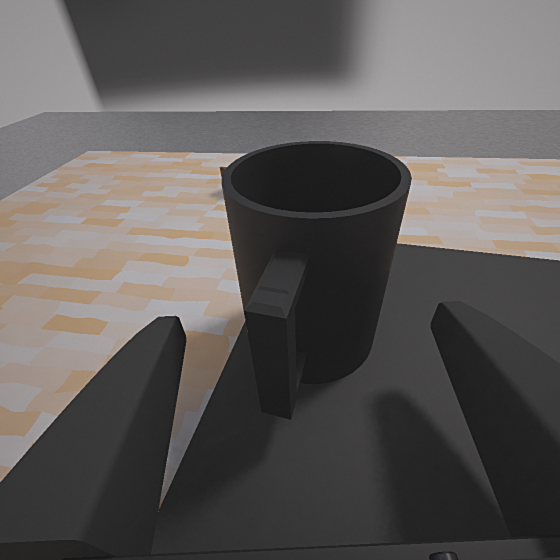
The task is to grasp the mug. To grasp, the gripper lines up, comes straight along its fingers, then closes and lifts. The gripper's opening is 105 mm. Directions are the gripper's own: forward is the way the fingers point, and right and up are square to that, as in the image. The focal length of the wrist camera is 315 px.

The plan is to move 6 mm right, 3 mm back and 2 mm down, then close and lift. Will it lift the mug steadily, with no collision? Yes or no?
Yes

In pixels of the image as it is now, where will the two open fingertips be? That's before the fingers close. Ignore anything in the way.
[198, 335] and [451, 322]

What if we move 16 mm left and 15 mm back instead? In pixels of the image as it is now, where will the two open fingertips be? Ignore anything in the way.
[133, 359] and [408, 345]

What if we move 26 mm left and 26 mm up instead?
[95, 283] and [383, 268]

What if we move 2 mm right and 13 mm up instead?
[180, 305] and [449, 291]
